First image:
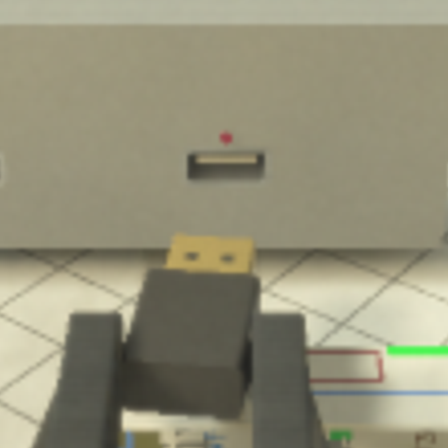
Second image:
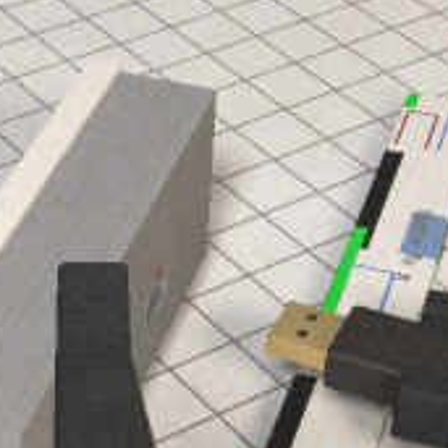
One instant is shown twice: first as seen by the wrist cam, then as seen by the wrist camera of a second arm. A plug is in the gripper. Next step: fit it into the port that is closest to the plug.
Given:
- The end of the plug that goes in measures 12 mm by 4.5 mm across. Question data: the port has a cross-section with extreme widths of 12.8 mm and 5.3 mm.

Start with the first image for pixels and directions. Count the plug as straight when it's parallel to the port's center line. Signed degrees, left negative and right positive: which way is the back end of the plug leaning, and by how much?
-6°
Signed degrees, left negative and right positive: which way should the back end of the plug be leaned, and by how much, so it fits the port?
+6°
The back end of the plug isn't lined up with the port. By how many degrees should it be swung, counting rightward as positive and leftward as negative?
+6°
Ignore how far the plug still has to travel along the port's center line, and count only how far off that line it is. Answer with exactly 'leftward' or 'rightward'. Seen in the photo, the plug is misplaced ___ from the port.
leftward
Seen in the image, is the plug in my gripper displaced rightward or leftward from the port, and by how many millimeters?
Leftward, 1.5 mm
